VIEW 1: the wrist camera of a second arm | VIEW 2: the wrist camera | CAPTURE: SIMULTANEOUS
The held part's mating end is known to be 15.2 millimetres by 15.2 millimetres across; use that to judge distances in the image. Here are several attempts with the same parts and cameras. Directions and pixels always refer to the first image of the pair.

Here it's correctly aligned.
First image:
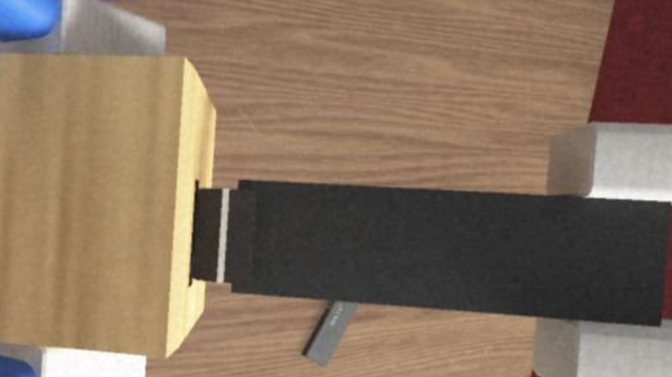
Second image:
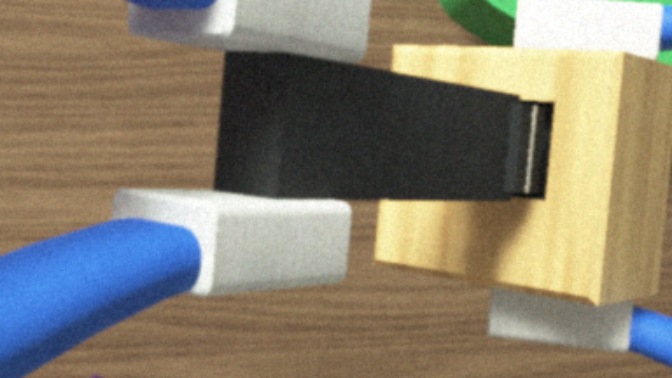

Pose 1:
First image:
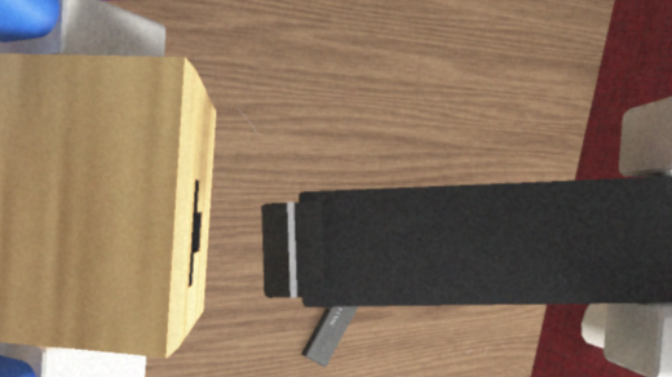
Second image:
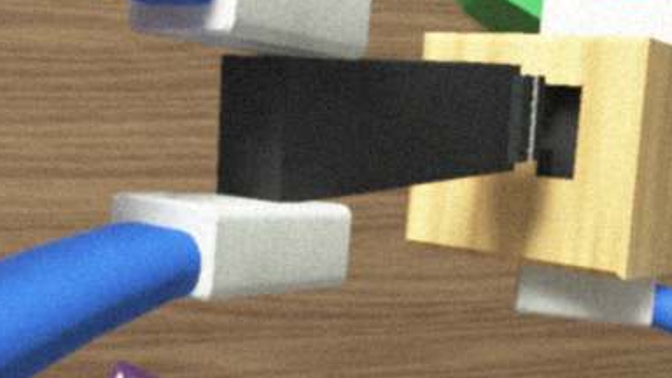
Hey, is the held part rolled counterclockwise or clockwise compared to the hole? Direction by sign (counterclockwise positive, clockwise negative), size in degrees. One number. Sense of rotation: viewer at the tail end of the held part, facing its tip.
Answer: -1.5
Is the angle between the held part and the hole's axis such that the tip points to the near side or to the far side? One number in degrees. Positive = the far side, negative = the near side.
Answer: 0.2

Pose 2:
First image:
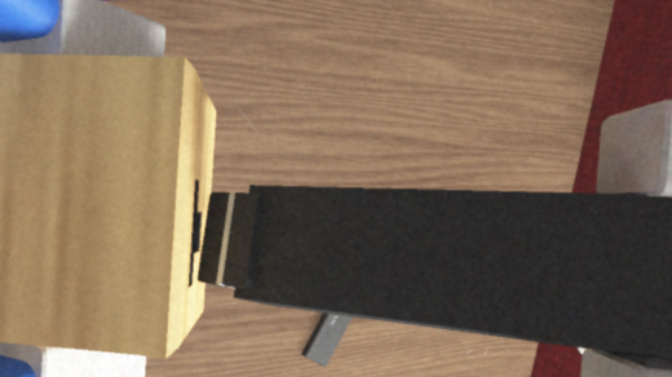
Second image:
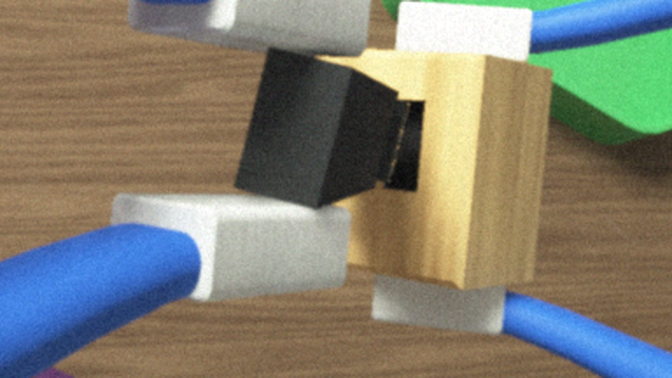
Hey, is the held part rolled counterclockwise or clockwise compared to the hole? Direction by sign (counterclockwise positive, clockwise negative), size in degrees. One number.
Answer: -9.5
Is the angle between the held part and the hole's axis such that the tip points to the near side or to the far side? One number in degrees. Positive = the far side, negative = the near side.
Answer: 28.4

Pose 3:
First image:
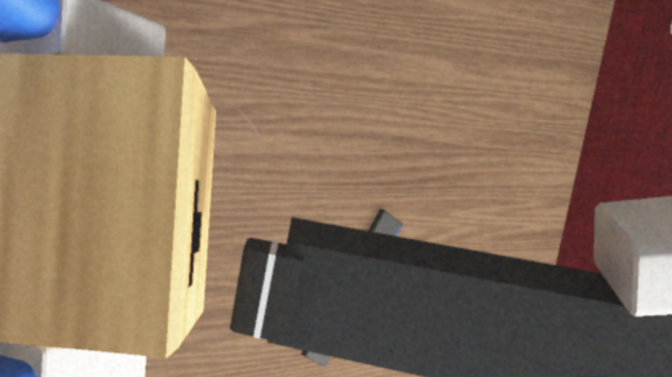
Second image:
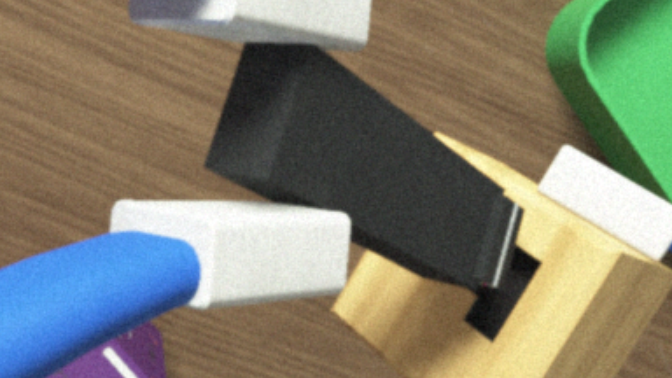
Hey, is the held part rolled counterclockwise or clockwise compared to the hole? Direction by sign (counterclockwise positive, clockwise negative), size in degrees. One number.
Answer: 21.5
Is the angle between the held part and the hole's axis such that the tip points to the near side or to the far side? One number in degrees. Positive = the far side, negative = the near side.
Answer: 1.4
